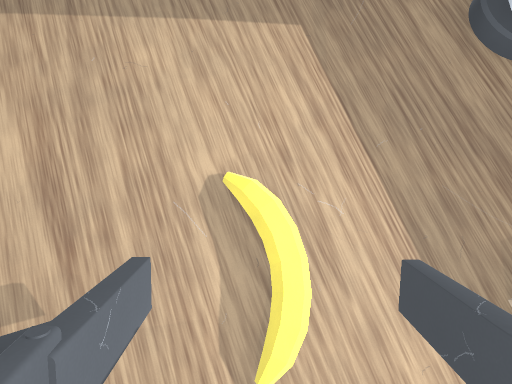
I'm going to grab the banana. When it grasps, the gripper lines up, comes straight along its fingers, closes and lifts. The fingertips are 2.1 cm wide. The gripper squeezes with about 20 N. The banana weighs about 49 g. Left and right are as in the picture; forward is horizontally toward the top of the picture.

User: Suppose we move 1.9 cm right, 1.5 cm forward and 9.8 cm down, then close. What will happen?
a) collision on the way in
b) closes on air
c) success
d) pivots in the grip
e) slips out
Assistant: c

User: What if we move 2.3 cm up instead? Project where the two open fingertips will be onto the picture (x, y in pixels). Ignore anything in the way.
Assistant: [131, 279] and [429, 282]

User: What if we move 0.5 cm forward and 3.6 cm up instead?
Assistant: [118, 258] and [448, 262]

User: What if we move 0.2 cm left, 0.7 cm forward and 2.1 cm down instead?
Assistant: [161, 270] and [374, 272]

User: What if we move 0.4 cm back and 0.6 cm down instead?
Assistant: [154, 293] and [394, 295]
